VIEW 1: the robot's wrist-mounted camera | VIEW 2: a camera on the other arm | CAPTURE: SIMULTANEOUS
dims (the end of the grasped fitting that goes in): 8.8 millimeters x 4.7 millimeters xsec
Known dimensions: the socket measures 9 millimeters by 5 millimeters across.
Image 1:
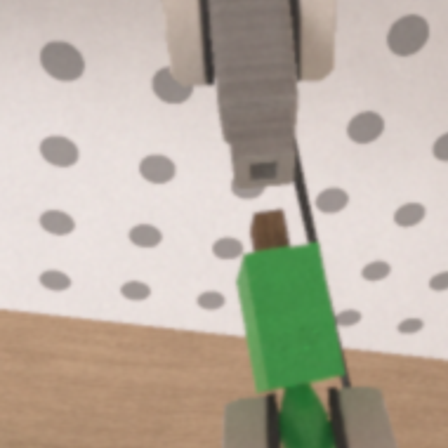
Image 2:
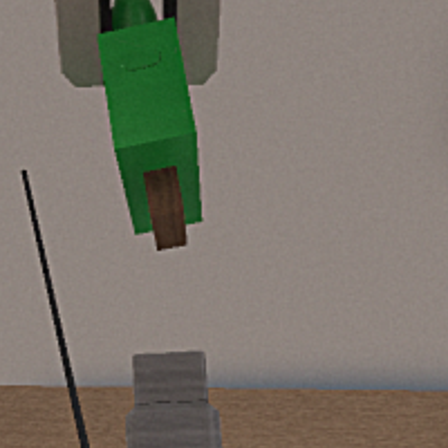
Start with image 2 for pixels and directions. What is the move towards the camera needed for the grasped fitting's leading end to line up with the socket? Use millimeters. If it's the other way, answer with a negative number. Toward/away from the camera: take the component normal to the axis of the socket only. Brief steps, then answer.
Image 2: tip at (169, 231), socket at (168, 369)
Image 1: tip at (265, 218), socket at (263, 173)
Let g be the gap along the axis, d the offset away from image 2's camera, and s the offset to the right in image 2
s ≈ 1.6 mm
In image 2 it looks 19.6 mm out along the axis: 0.93 g - 0.36 d = 19.6
In image 1 it looks 6.8 mm out along the axis: 0.93 g + 0.36 d - 0.02 s = 6.8
Solving: g = 14.2 mm, d = -17.7 mm
Final answer: -17.7
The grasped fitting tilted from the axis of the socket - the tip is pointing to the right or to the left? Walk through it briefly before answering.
Tip at (169, 231)
30 mm back along its center line: (141, 65)
If it were straight, that would be at (158, 60)
The difference has a component of 17.8 px to the left
At about 6.43 px/mm, that's 17.8 / 6.43 = 2.8 mm
Its tail end leans asin(2.8 / 30) = 5° that way, so its tip points to the right
Final answer: right
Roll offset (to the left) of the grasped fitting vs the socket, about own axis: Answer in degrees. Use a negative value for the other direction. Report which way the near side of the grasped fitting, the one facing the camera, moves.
6
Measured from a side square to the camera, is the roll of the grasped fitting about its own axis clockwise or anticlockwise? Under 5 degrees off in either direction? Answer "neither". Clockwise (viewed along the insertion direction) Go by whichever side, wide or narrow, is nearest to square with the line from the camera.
neither
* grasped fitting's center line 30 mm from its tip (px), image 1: (300, 406)
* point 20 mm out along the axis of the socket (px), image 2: (161, 261)
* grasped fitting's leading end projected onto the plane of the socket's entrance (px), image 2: (175, 321)
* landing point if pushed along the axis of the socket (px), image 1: (257, 132)
